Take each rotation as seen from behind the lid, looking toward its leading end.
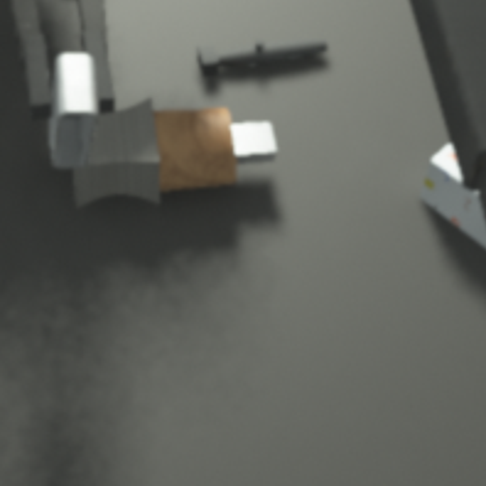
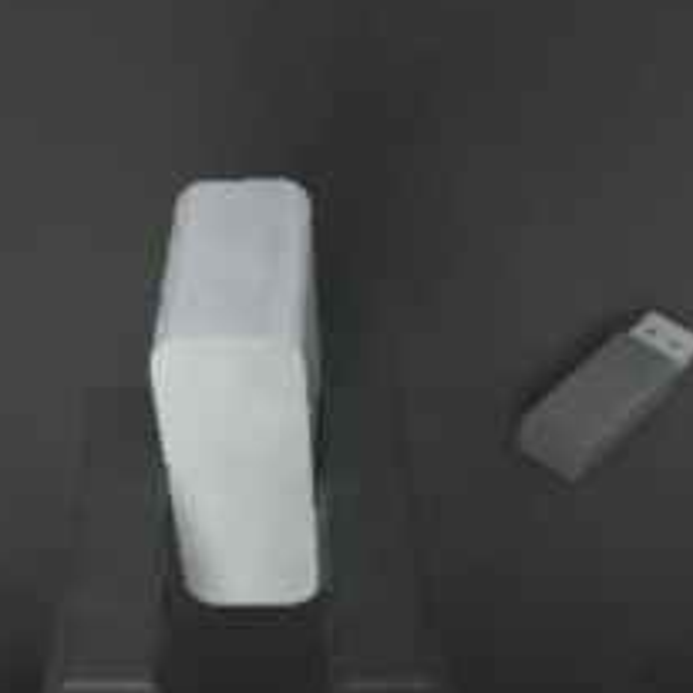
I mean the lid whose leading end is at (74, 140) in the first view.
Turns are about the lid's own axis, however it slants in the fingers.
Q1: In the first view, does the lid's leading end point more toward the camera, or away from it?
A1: toward

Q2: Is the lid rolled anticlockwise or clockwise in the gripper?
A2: anticlockwise
